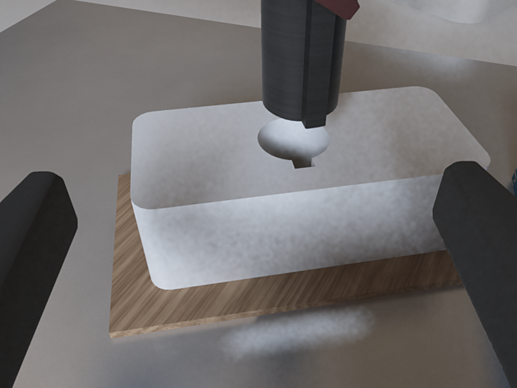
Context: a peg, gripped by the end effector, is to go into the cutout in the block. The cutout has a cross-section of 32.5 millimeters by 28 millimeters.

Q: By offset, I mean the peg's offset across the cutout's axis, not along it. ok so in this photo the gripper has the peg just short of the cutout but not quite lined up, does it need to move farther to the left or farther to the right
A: farther to the left
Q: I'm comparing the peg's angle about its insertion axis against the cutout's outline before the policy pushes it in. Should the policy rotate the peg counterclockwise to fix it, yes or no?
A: No.
